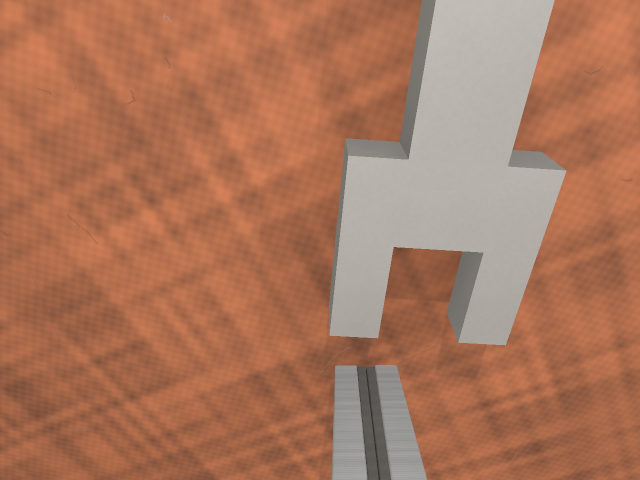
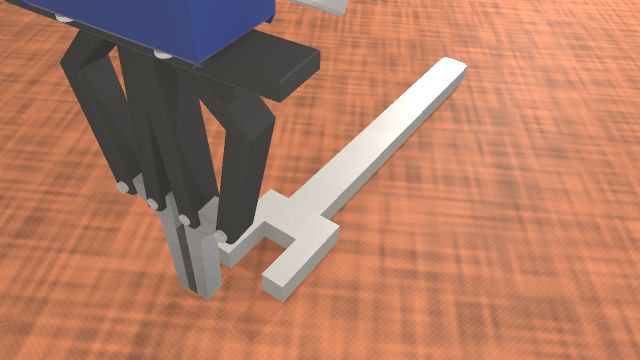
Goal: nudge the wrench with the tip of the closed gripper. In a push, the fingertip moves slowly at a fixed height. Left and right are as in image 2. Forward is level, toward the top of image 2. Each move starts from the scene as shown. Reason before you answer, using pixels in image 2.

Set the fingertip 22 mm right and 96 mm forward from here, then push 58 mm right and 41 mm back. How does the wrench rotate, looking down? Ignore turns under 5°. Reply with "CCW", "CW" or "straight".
Center of mass: [365, 154]
Path: [268, 145] to [377, 199]
Looking along the push, its line passes 29 mm right of the center of mass.
Pushing on the right turns it counterclockwise.
Answer: CCW

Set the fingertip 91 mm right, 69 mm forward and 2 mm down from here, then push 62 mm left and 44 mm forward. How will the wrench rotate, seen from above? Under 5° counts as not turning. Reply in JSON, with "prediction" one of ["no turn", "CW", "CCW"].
Center of mass: [365, 154]
Path: [395, 184] to [283, 131]
Looking along the push, its line passes 11 mm left of the center of mass.
Pushing on the left turns it clockwise.
Answer: {"prediction": "CW"}

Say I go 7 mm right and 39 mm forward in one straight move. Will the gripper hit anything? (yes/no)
Path of the gripper's tip: [200, 284] to [228, 217]
Height above the table: 7 mm to 7 mm
After 15 mm, a finger hits the wrench at [229, 252].
Answer: yes

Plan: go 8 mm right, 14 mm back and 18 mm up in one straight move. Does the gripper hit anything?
Path of the gripper's tip: [200, 284] to [210, 285]
Height above the table: 7 mm to 25 mm
Nothing is in the way.
Answer: No.

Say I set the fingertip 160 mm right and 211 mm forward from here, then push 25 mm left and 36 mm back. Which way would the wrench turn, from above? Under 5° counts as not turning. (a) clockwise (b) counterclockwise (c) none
Center of mass: [365, 154]
Path: [466, 54] to [442, 78]
The line of the push goes through the center of mass.
That leaves almost no lever to turn it.
Answer: c

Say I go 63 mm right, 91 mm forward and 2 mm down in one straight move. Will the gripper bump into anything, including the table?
Path of the gripper's tip: [200, 284] to [341, 155]
Height above the table: 7 mm to 5 mm
After 13 mm, a finger hits the wrench at [229, 252].
Answer: Yes.
